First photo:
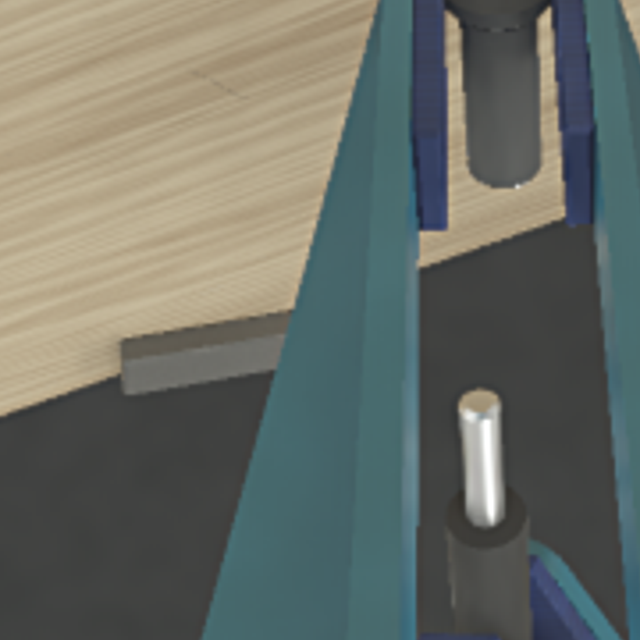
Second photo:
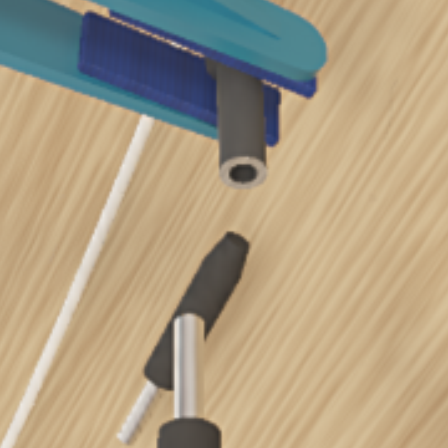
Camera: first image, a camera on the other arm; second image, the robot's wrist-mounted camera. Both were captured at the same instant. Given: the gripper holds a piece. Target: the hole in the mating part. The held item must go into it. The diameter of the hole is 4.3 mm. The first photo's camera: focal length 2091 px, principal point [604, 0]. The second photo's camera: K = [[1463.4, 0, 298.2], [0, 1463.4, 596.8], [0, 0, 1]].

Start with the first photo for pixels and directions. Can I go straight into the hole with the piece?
No. Shift the piece 3.4 mm right and 7.5 mm farther from the camera. Then slide it straight in.
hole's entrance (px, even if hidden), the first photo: [504, 161]
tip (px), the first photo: [479, 401]
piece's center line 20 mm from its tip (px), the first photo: [486, 526]
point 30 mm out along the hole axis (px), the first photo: [512, 369]
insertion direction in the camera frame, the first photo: [0.00, -0.76, -0.66]
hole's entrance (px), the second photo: [243, 173]
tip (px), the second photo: [189, 320]
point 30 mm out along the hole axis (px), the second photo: [250, 349]
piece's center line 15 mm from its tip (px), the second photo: [189, 414]
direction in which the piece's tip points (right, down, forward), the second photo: [-0.03, -0.91, 0.41]
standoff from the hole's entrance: 25.3 mm
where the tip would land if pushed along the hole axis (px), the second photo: [185, 172]
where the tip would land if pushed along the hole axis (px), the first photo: [469, 223]
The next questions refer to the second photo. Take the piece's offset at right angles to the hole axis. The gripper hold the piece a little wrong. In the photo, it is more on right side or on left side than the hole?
Left side
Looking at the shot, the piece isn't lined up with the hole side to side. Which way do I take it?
Right
